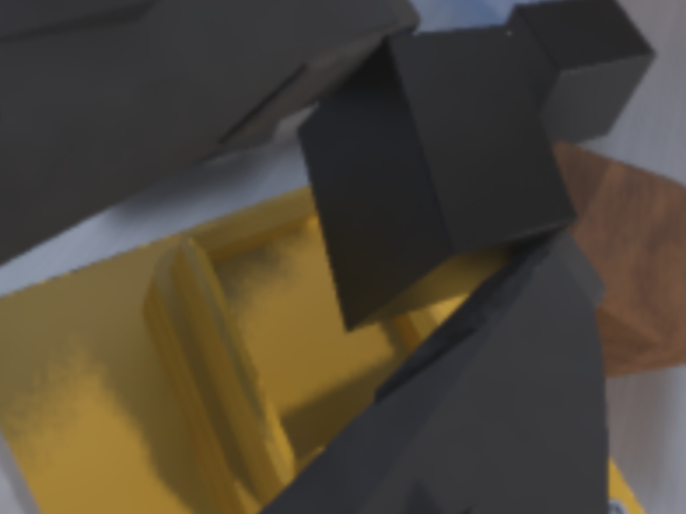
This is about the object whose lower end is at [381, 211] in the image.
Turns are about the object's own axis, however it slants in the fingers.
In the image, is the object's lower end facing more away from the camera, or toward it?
Away
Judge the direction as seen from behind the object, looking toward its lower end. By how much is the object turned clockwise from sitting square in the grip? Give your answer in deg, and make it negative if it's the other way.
20
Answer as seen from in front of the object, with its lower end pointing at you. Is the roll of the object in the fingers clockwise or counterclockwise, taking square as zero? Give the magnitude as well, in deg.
Counterclockwise, 20 degrees
